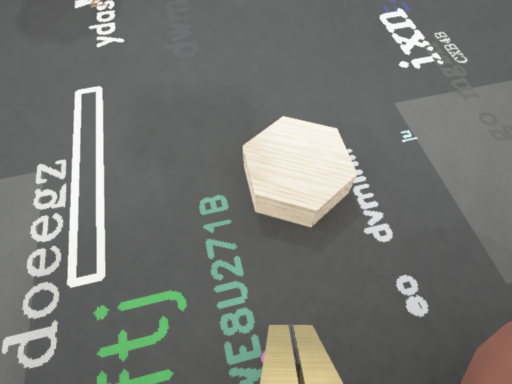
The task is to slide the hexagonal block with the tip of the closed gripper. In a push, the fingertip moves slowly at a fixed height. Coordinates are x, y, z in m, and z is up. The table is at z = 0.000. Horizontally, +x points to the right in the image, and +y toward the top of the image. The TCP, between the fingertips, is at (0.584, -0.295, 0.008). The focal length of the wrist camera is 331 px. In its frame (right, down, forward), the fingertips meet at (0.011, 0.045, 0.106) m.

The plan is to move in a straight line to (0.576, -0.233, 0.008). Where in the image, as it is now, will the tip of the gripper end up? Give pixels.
(264, 171)

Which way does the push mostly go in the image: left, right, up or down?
up

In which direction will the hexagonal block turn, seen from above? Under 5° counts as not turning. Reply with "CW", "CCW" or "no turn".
CW
